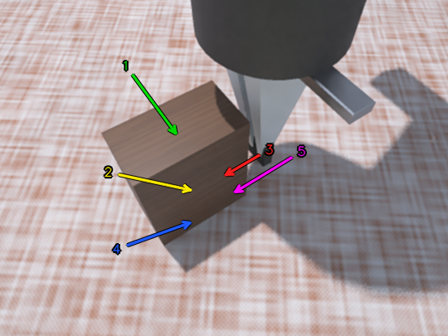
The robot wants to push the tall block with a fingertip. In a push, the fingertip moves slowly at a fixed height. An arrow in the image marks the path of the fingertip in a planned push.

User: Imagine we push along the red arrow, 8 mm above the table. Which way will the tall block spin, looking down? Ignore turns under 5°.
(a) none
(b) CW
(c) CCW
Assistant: a
